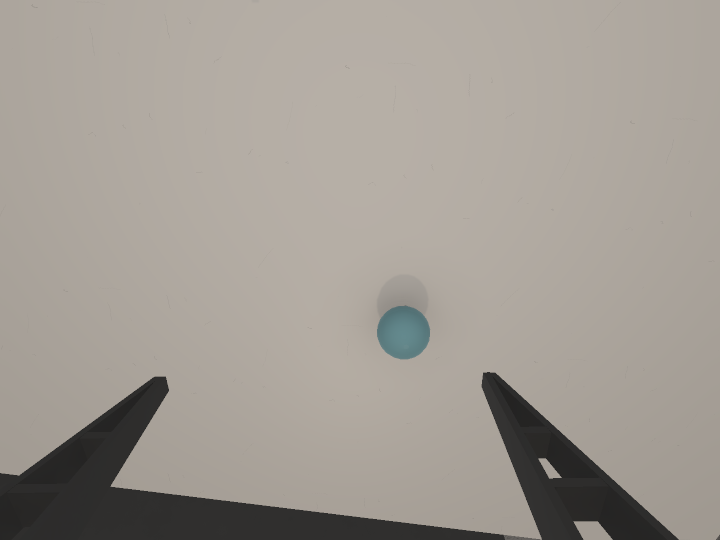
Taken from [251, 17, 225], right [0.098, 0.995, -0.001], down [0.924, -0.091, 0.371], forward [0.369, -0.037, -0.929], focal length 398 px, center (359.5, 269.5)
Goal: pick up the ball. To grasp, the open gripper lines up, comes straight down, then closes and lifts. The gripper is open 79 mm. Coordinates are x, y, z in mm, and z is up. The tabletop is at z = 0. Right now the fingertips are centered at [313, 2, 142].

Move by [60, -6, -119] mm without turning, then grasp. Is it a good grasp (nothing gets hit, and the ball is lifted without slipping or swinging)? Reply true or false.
false

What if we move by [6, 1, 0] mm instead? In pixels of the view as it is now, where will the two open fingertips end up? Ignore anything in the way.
[177, 402] and [485, 399]
